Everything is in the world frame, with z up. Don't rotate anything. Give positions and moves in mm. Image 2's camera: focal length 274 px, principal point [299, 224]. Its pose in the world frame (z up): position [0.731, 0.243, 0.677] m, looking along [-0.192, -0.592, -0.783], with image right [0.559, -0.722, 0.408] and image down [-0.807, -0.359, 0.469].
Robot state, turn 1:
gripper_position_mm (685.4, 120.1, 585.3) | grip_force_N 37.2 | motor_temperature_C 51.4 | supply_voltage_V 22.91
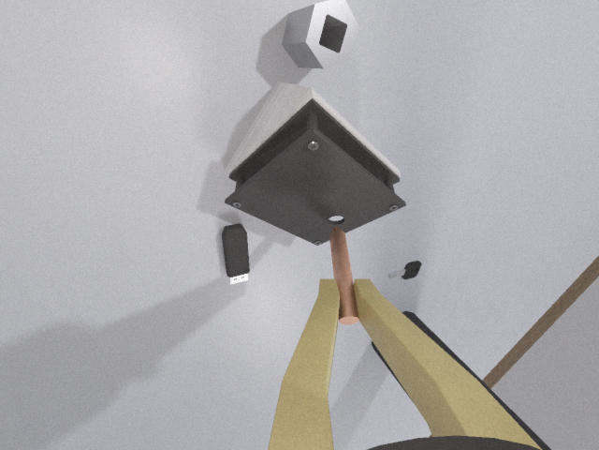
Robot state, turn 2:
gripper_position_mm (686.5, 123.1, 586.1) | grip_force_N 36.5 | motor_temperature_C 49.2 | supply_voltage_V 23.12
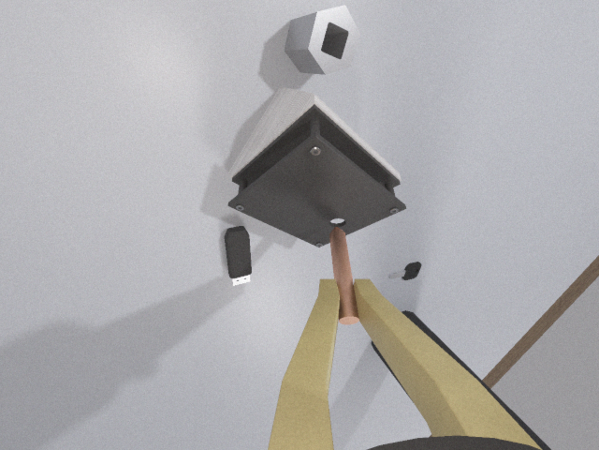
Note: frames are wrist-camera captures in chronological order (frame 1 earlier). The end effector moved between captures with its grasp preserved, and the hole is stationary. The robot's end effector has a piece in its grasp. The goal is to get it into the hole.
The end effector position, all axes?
(686.5, 123.1, 586.1)
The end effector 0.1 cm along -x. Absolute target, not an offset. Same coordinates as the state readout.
(685.5, 123.1, 586.1)
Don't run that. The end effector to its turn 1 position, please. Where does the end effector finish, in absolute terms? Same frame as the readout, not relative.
(685.4, 120.1, 585.3)
